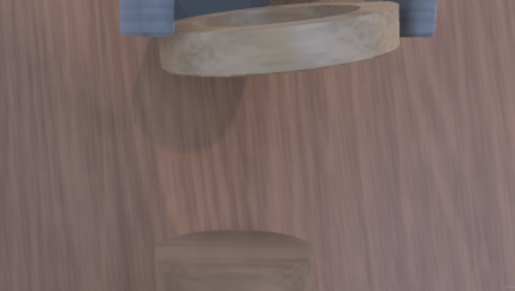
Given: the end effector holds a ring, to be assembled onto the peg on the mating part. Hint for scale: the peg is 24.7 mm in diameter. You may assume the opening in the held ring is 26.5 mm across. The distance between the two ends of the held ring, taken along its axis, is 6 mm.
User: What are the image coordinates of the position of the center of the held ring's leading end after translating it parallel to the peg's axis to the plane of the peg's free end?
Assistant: [276, 230]
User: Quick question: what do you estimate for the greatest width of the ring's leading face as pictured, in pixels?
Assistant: 239 px
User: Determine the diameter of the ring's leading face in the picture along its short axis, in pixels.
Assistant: 33 px
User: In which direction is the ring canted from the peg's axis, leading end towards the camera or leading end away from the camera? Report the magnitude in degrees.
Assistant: away, 6.8°
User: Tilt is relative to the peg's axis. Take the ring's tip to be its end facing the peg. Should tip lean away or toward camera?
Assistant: toward
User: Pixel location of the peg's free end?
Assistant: [234, 248]
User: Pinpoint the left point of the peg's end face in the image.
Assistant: [155, 247]
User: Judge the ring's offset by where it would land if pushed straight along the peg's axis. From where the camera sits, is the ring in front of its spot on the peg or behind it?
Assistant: behind
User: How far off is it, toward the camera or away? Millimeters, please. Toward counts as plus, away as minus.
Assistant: -11.7 mm
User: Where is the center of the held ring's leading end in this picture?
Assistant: [278, 55]
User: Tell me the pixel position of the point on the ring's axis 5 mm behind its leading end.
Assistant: [276, 23]
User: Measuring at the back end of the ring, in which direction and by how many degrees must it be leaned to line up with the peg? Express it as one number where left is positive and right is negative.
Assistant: -5.4°
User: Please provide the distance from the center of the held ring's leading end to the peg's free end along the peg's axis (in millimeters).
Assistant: 29.0 mm
